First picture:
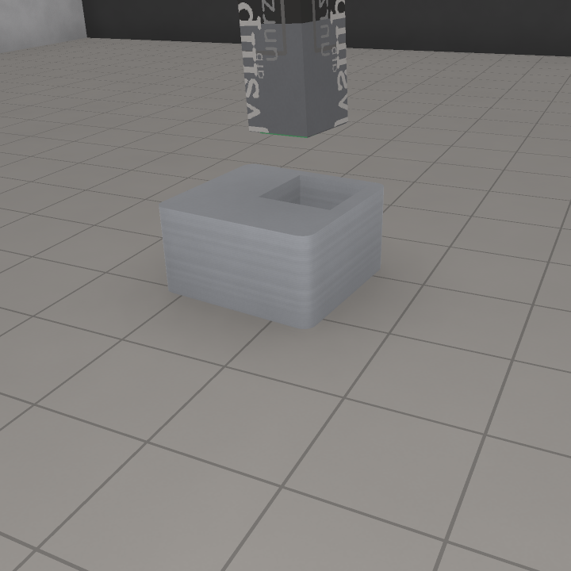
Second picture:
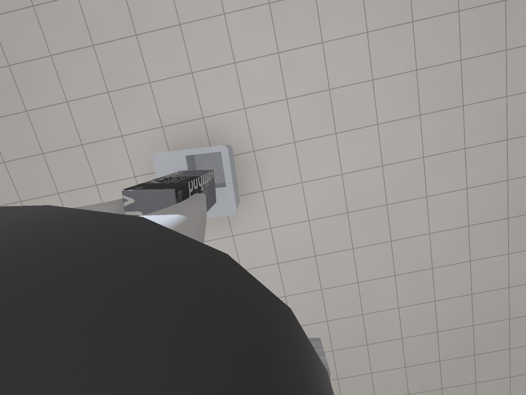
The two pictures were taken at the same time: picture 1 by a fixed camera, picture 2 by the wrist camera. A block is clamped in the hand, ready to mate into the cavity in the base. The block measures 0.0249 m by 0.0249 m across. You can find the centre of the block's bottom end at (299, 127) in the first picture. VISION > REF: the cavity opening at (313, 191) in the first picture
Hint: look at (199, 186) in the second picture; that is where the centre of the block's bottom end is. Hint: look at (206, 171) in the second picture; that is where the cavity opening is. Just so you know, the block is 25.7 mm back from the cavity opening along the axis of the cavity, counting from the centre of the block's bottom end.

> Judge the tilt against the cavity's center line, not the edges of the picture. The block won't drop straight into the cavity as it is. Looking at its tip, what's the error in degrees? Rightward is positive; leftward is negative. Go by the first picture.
+2°

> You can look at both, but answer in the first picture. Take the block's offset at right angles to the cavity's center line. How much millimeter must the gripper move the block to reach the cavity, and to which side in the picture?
5.2 mm to the right

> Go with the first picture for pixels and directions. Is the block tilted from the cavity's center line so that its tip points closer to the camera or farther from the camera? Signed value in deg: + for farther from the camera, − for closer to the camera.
-1

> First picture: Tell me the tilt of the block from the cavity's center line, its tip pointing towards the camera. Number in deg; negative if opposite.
1
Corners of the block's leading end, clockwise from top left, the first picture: (251, 132), (291, 118), (345, 123), (307, 138)
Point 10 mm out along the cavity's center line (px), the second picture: (203, 172)

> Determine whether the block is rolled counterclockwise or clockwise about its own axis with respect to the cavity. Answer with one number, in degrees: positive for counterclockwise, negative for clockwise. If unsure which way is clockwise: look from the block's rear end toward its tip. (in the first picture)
-5

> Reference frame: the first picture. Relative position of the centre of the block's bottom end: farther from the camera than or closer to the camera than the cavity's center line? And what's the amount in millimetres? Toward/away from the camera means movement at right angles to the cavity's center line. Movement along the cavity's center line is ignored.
6.7 mm closer
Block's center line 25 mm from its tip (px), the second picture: (188, 192)
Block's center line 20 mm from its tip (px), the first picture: (295, 68)
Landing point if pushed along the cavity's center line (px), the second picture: (206, 181)
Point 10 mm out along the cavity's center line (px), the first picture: (313, 165)
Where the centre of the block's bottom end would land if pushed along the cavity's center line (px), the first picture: (300, 197)
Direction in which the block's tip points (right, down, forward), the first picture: [0.07, 0.91, 0.42]

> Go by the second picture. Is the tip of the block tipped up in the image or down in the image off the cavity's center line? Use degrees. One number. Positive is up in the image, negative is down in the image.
0
